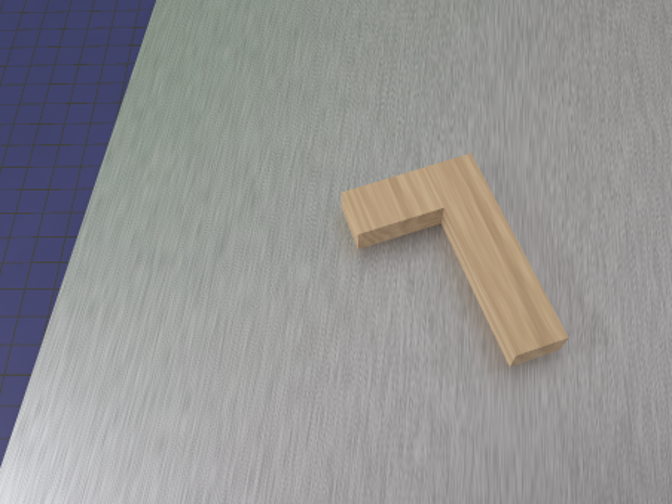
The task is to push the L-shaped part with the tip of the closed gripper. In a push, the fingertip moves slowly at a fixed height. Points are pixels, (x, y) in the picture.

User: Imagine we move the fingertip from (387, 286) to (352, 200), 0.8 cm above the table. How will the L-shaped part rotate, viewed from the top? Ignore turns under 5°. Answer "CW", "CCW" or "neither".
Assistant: CW
